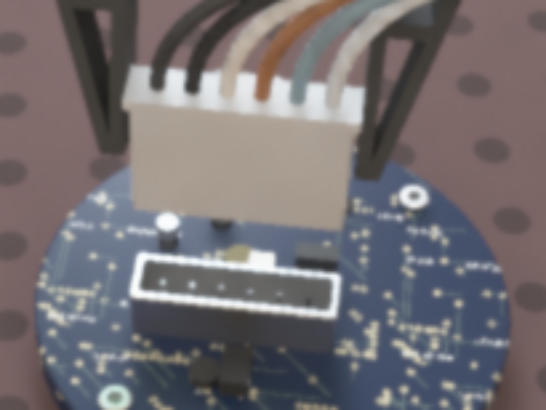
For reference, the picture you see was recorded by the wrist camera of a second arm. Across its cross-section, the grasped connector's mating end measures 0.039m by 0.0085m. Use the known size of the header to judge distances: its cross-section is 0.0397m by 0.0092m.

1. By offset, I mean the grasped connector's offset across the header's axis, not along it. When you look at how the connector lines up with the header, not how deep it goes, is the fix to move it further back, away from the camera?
Yes
